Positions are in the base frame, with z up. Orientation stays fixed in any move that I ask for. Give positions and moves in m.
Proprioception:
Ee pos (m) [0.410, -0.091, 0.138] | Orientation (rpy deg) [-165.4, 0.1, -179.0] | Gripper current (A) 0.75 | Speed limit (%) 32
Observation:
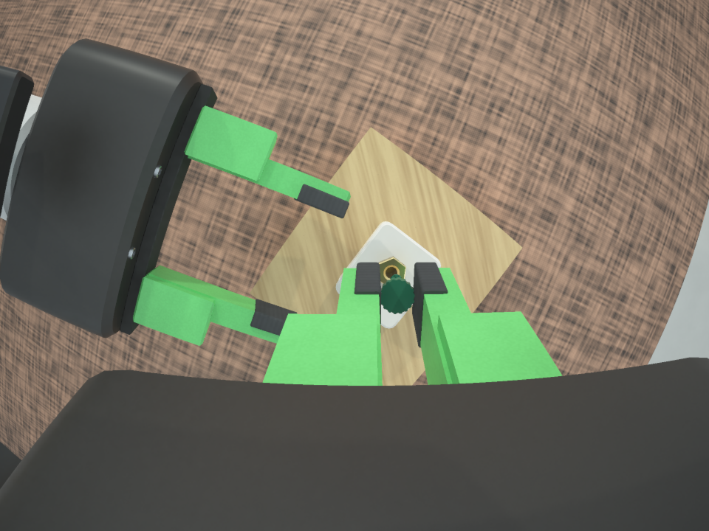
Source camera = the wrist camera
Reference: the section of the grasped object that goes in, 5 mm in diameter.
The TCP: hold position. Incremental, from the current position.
[0.000, 0.000, 0.000]
